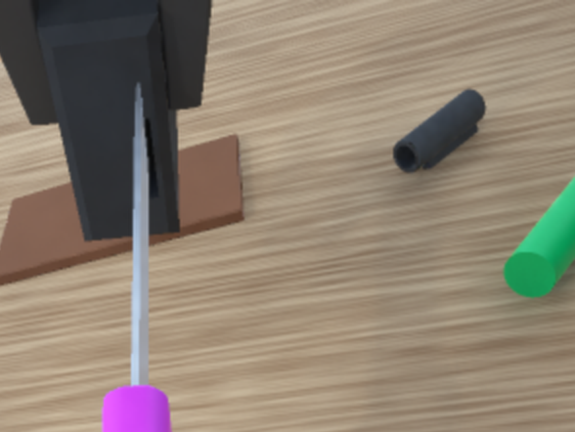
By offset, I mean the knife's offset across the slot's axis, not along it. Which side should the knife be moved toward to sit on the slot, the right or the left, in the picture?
right
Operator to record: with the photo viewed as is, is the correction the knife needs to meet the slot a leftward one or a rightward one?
Rightward
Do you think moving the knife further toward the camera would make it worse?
Yes
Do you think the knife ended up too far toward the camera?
Yes
